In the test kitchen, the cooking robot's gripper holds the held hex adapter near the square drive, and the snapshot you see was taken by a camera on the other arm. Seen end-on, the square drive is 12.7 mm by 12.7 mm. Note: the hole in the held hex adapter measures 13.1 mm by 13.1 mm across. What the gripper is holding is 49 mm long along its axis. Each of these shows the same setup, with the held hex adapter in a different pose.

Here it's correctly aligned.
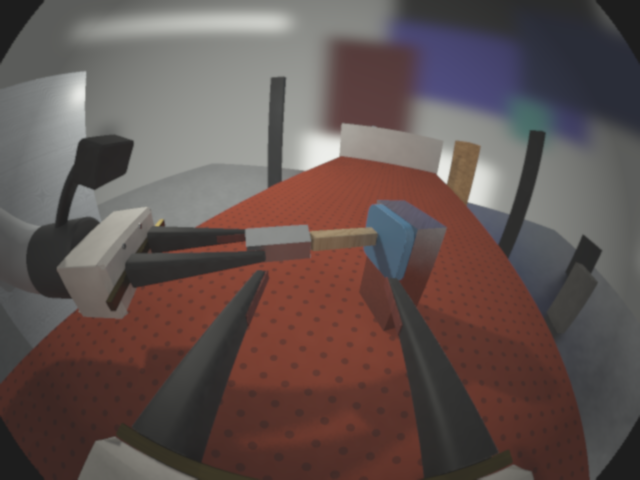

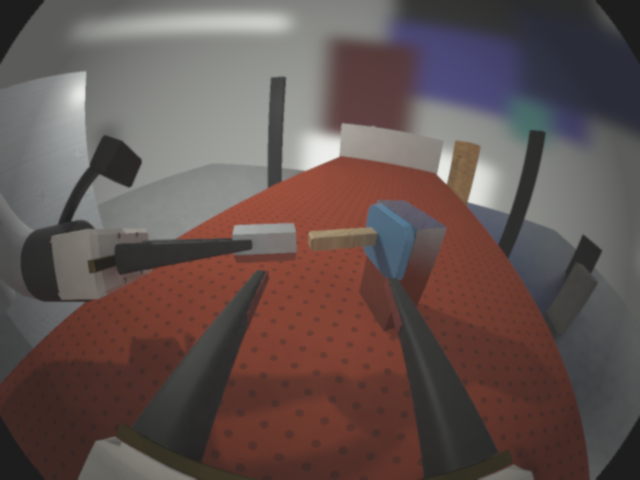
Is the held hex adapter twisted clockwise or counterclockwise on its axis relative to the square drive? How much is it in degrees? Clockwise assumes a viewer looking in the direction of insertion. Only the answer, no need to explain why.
Counterclockwise, 28 degrees
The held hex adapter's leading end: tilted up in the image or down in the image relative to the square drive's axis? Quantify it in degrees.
Down, 2 degrees
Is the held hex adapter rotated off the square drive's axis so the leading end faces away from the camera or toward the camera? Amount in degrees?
Toward, 3 degrees
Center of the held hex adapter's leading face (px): [294, 241]
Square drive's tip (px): [309, 241]

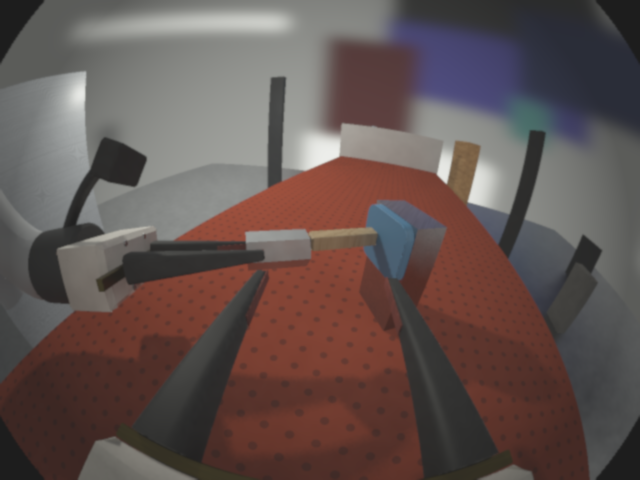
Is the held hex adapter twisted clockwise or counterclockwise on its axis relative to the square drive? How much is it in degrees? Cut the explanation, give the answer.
Counterclockwise, 27 degrees
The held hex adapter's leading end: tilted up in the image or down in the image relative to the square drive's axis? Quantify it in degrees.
Down, 1 degree
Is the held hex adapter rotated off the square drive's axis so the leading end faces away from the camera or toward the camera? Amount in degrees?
Away, 3 degrees
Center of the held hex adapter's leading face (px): [306, 247]
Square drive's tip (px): [309, 241]
